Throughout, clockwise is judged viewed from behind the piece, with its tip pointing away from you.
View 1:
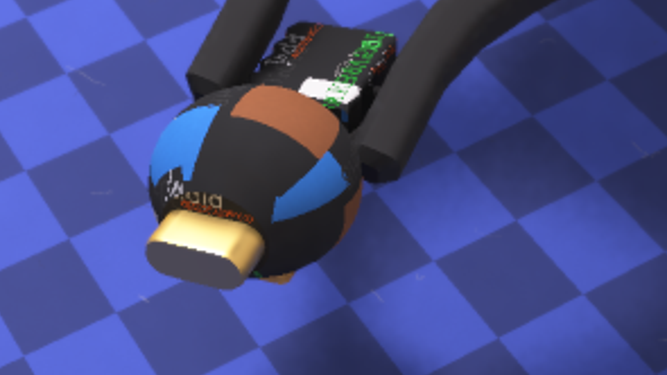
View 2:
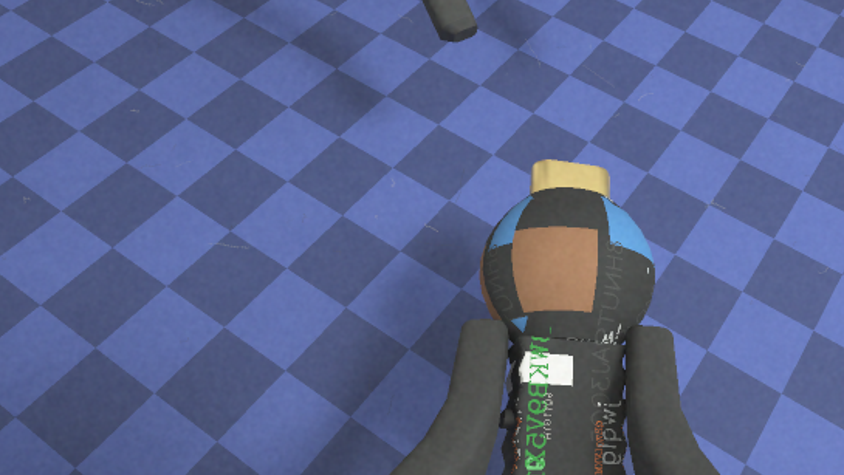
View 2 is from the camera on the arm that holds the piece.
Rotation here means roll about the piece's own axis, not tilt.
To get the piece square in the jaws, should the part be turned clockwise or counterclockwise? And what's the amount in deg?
Counterclockwise, 14 degrees

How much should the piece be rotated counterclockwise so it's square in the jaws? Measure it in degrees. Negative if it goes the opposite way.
14

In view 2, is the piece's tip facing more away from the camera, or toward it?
Away
